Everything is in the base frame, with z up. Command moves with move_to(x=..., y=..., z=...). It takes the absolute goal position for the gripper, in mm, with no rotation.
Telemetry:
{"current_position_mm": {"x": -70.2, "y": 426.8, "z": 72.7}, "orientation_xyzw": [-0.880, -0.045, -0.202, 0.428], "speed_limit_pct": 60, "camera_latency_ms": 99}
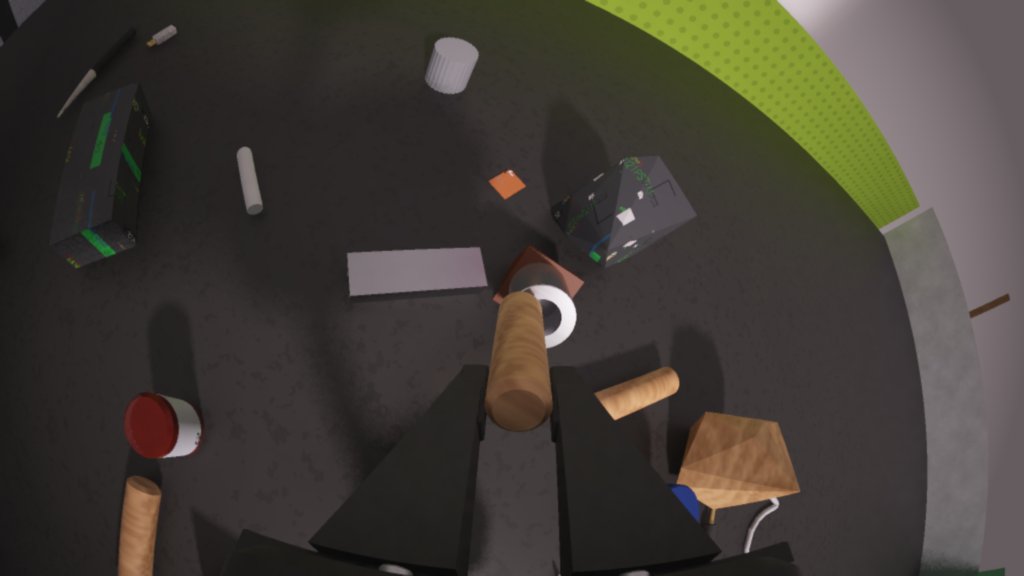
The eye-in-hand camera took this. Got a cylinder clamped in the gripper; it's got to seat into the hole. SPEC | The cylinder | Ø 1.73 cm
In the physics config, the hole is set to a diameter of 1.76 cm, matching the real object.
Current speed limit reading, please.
60%
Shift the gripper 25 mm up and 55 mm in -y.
move_to(x=-70.2, y=371.8, z=97.7)
